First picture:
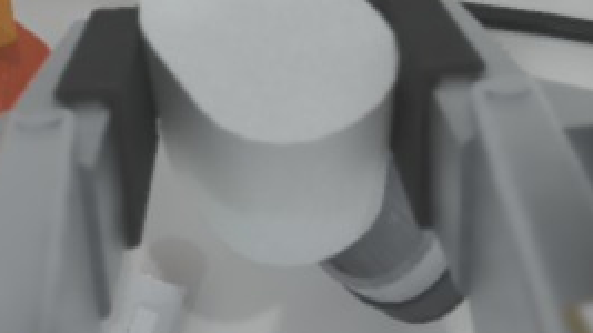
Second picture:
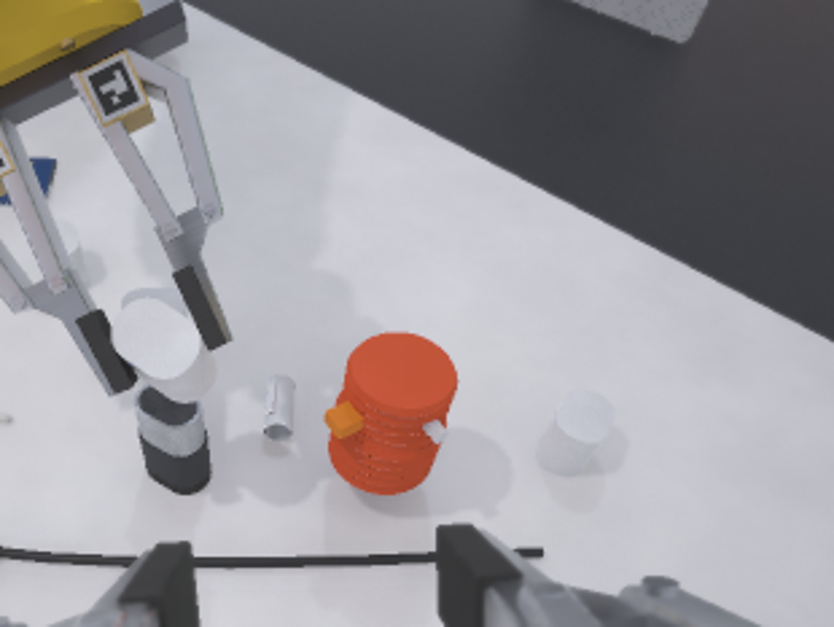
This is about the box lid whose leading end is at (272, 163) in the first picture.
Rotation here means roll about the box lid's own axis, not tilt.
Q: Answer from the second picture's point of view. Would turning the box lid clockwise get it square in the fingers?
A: Yes
